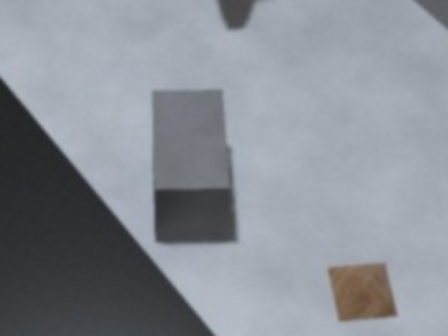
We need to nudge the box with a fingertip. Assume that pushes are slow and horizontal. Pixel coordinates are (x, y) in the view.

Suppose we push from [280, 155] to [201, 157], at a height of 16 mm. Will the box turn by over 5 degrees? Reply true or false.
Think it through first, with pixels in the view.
In the view, it goes mostly left.
The center of mass is at [187, 167]. Projected to the push's height, it's at [186, 182].
The push's line passes above the center of mass.
Pushing left, above the center of mass, turns it counterclockwise.
Answer: true
